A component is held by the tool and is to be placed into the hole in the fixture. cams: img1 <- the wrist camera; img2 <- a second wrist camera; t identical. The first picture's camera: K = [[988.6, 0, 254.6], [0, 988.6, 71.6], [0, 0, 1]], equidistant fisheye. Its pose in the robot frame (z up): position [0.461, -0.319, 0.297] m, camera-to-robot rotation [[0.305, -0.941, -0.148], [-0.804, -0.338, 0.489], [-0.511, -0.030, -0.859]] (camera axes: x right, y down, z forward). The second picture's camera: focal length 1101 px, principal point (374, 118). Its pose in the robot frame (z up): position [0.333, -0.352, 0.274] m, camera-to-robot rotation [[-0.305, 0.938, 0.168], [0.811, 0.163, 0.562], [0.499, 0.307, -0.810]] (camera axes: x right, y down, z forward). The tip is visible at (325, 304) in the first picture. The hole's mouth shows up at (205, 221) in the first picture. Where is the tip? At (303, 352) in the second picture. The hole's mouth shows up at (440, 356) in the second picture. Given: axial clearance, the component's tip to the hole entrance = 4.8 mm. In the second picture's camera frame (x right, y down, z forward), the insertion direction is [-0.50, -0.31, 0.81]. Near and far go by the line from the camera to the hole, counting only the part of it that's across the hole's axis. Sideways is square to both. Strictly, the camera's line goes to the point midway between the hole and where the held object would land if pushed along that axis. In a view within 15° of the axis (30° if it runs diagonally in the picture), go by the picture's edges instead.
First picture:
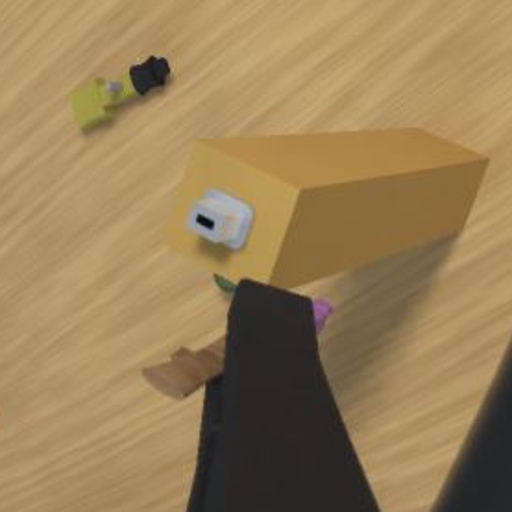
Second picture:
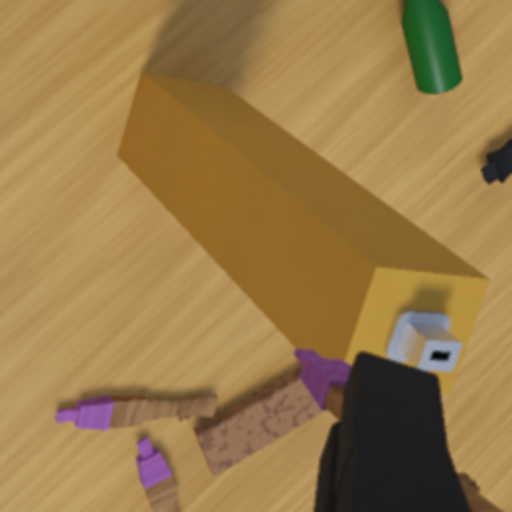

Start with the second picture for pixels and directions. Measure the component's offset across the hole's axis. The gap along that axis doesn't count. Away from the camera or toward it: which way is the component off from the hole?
toward
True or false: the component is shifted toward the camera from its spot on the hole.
True
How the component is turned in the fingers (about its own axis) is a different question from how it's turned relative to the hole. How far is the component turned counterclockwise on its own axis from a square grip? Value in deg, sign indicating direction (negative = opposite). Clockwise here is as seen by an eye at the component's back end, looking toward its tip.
0
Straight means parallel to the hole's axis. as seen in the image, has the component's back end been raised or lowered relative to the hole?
it's been raised.
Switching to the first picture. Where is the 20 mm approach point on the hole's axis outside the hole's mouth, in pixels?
(144, 232)
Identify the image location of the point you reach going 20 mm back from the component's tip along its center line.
(269, 333)
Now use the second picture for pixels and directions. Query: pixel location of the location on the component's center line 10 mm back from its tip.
(333, 380)
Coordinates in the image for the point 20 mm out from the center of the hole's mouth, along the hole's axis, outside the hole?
(507, 415)
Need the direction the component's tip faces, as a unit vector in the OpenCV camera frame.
[-0.51, -0.25, 0.82]
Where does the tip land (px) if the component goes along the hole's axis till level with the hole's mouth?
(290, 338)
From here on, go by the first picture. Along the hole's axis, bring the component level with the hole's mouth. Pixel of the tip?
(337, 300)
